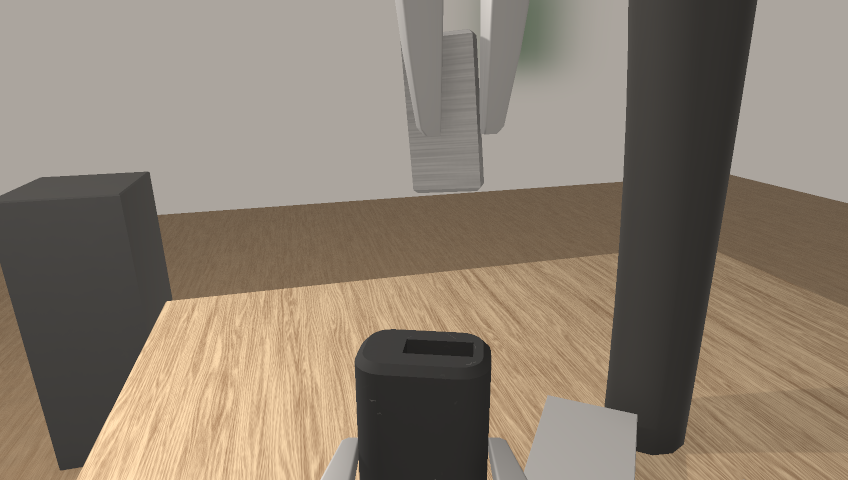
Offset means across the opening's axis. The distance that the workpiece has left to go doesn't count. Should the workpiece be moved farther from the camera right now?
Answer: No

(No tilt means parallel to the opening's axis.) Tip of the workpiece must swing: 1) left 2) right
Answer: 1

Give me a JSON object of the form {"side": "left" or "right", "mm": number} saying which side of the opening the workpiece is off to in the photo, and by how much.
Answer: {"side": "right", "mm": 2.1}

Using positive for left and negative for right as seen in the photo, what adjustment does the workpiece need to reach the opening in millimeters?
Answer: +2.1 mm

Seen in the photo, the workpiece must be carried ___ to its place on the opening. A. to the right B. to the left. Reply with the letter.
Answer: B
